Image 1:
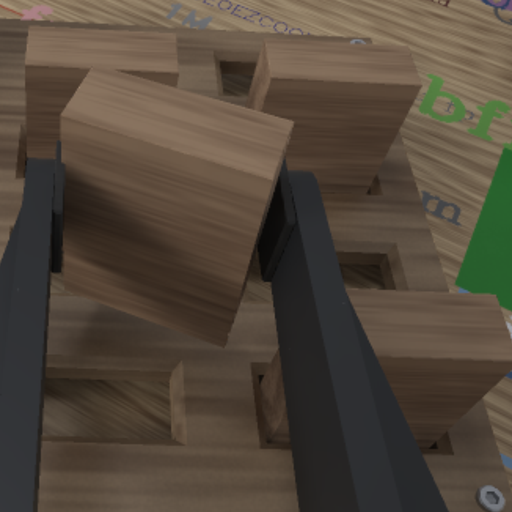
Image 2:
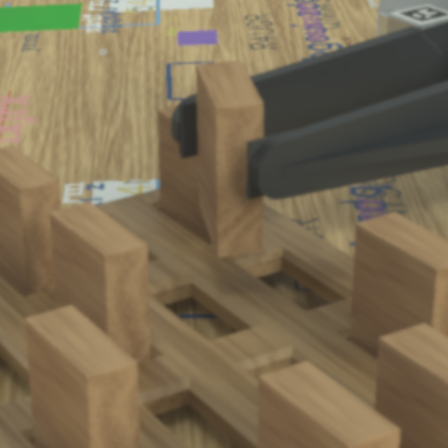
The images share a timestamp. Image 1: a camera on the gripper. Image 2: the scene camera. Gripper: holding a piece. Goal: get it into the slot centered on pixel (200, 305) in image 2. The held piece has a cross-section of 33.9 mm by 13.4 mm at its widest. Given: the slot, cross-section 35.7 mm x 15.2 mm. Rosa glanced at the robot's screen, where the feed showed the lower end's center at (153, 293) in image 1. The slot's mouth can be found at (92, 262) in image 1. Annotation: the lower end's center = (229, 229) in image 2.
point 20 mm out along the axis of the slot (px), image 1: (96, 208)
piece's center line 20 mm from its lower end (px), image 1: (162, 231)
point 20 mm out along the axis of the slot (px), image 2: (200, 246)
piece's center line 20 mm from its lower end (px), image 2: (229, 170)
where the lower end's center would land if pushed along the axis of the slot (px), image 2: (229, 275)
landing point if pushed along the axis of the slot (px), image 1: (145, 331)
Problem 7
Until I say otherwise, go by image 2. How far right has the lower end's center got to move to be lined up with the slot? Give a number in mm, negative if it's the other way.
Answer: -8.9
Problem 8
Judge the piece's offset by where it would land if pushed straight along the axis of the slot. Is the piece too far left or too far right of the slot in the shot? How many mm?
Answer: Right, 8.9 mm
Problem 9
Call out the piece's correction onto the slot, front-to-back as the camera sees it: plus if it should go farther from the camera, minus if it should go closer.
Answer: -19.7 mm
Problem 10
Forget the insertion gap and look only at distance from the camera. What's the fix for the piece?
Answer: Move it toward the camera.
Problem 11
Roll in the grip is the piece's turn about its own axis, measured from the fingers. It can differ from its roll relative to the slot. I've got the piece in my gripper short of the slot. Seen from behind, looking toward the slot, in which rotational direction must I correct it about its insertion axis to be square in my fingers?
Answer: Counter-clockwise
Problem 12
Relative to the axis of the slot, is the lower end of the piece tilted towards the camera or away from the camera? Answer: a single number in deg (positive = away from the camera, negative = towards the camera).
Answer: 3
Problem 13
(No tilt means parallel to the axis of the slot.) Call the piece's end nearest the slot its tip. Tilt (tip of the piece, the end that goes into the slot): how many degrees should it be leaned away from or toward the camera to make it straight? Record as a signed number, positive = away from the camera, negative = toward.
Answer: -3°
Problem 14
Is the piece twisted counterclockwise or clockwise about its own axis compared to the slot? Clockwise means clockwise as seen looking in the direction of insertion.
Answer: clockwise
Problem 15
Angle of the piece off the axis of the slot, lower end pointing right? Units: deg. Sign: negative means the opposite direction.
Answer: 1
